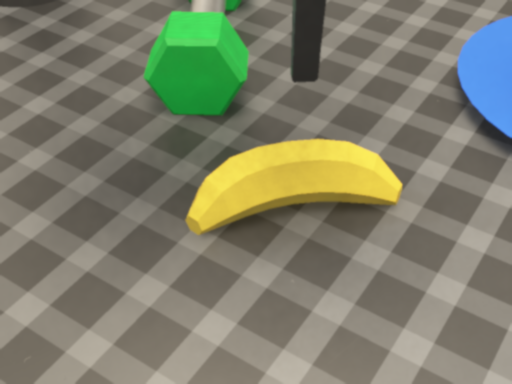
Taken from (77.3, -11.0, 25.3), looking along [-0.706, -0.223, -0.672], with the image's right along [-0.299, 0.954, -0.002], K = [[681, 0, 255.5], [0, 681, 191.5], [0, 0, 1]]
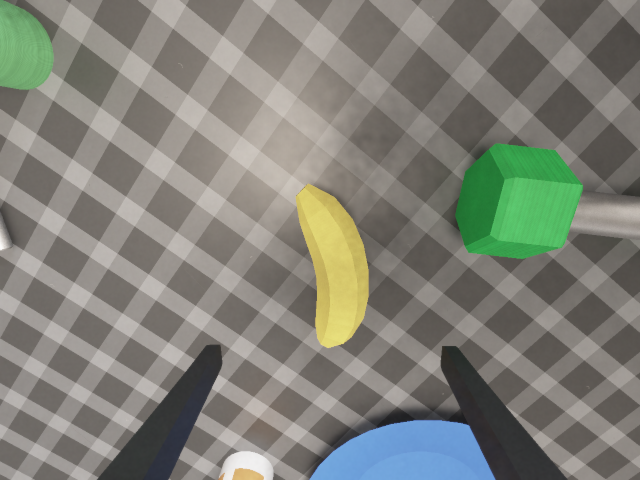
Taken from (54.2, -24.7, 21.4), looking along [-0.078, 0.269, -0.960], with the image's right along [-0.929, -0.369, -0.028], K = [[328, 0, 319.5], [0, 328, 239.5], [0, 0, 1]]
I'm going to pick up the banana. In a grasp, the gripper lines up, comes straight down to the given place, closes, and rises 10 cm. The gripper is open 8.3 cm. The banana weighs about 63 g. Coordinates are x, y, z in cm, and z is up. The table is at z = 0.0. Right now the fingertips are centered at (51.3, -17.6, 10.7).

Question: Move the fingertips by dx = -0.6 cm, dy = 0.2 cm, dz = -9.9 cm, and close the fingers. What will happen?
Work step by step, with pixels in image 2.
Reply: Open fingertips: (275, 268) and (399, 268)
Their height above the table: 0.7 cm
Way in: clear.
The fingers overlap it by 2.2 cm from their tips.
Width at the pads: 3.5 cm
Once gripped, the pads press on it about 5° from head-on.
Weight: about 63 g
Center of mass: (335, 273), 0.4 cm horizontally from the middle of where it's gripped
The pads can hold that.
Answer: It's held firmly, and lifts cleanly.

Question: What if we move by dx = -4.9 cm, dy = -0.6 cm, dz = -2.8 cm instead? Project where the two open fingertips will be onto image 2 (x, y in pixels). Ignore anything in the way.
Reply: (342, 341) and (521, 342)

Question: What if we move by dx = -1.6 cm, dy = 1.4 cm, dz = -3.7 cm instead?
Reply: (267, 341) and (433, 342)
